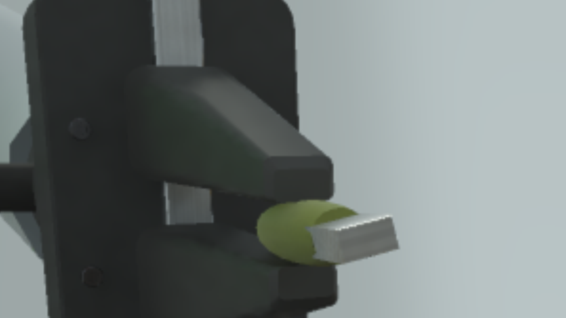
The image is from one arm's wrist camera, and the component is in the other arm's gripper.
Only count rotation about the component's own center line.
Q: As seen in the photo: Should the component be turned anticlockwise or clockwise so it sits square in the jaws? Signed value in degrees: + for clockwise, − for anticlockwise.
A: 12
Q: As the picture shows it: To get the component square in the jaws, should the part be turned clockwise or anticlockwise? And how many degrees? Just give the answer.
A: 12° clockwise
